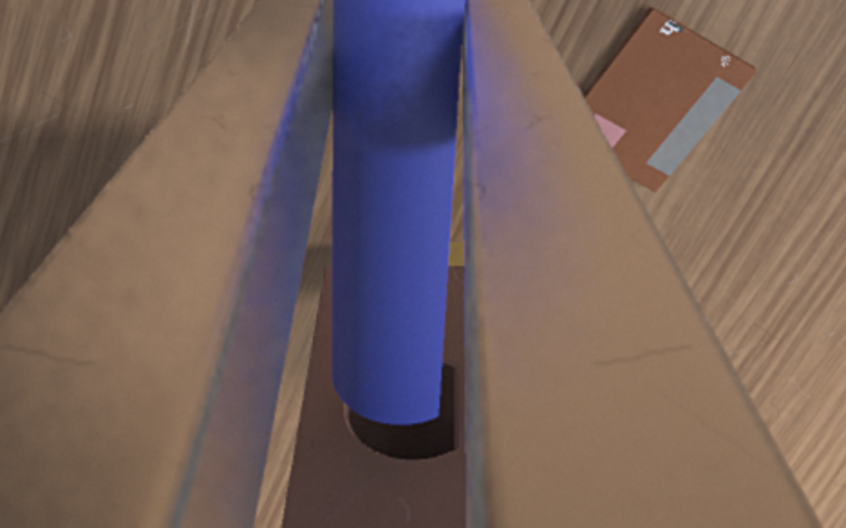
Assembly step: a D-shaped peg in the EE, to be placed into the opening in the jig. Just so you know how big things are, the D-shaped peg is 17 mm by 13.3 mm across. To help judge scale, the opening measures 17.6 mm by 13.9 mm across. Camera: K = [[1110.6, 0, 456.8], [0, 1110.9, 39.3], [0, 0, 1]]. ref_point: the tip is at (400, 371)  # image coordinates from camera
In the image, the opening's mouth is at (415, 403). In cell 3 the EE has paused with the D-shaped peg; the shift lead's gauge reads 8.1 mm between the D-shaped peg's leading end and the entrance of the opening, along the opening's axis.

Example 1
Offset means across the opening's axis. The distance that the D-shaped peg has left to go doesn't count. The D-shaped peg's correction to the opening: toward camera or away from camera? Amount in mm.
Away from camera, 2.7 mm.
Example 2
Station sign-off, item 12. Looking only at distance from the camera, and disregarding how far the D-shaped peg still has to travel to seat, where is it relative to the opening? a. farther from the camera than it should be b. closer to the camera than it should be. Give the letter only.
b
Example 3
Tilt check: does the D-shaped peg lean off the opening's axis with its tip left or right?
left
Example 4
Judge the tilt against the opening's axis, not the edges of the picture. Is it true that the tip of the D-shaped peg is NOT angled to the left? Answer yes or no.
no
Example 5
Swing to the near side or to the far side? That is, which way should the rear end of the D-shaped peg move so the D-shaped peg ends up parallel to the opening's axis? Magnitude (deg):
far side, 1°
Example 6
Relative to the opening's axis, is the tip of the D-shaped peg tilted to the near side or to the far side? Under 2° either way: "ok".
ok
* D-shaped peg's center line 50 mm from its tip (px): (415, 10)
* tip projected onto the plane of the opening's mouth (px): (401, 419)
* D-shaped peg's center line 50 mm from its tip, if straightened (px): (389, 6)
